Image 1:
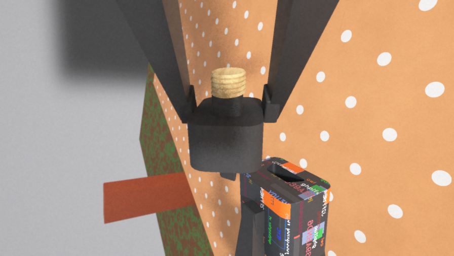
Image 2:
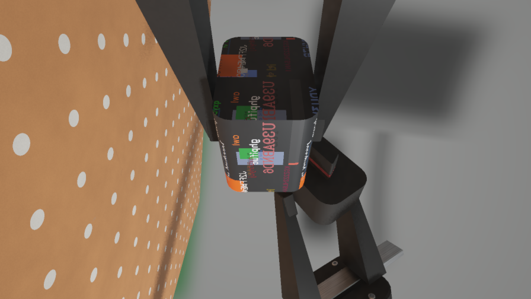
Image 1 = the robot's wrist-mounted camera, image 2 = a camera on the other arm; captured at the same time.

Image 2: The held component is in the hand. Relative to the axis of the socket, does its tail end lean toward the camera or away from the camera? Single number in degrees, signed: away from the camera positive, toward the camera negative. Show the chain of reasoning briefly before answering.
Tip at (321, 146)
50 mm back along its center line: (310, 196)
If it were straight, that would be at (310, 192)
The difference has a component of 4.2 px toward the camera
At about 1.26 px/mm, that's 4.2 / 1.26 = 3.3 mm
Its tail end leans asin(3.3 / 50) = 4° that way, so its tip points away from the camera
Answer: -4

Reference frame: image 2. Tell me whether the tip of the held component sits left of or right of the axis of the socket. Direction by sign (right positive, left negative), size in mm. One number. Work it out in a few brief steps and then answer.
Tip at (321, 146), socket at (259, 144)
Gap along the axis ≈ 10.1 mm
Pushed straight in, it lands at (324, 134)
Its miss has a component of 63.1 px right
Scale that way ≈ 1.93 px/mm
Offset = 63.1 / 1.93 = 32.7 mm
Answer: 32.7

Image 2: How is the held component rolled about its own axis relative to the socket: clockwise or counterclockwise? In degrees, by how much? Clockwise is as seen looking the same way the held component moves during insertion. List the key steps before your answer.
Across its tip, its midline runs from (306, 133) to (337, 160)
Matched to the socket, that would run from (318, 131) to (324, 163)
So it's rolled about 35° clockwise
Answer: clockwise, 35 deg

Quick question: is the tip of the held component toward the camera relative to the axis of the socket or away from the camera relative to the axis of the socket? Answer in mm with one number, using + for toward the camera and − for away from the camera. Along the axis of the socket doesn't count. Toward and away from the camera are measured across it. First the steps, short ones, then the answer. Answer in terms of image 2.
Image 2: tip at (321, 146), socket at (259, 144)
Image 1: tip at (229, 168), socket at (282, 173)
Let g be the gap along the axis, d the offset away from image 2's camera, and s the offset to the right in image 2
s ≈ 32.7 mm
In image 2 it looks 1.8 mm out along the axis: 0.64 g - 0.76 d + 0.14 s = 1.8
In image 1 it looks 0.6 mm out along the axis: 0.88 g + 0.3 d - 0.37 s = 0.6
Solving: g = 10.2 mm, d = 12.3 mm
Answer: -12.3
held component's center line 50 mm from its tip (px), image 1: (228, 82)
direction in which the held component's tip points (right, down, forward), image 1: [0.01, 0.94, 0.35]
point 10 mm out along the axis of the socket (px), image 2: (259, 156)
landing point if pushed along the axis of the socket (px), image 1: (230, 184)

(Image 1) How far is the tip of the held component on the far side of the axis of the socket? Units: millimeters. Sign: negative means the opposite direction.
-14.0

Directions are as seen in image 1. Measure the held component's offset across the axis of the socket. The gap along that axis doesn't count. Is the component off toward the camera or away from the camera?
toward the camera
